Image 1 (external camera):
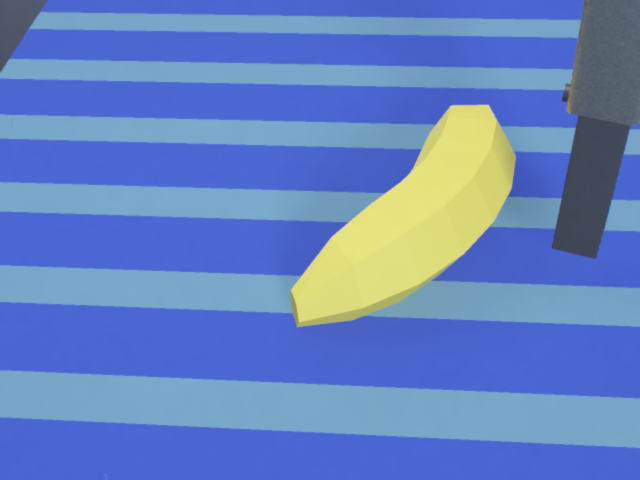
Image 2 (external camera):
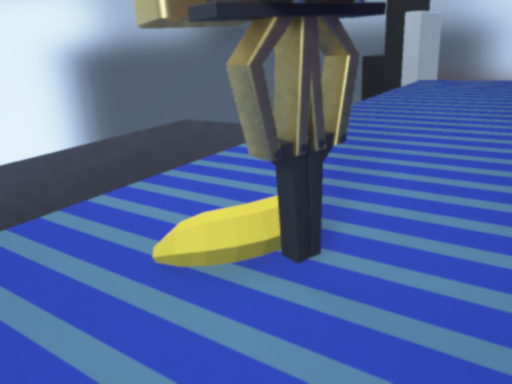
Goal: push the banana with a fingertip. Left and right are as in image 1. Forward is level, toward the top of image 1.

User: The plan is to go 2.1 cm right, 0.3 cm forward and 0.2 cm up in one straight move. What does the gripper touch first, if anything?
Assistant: Nothing
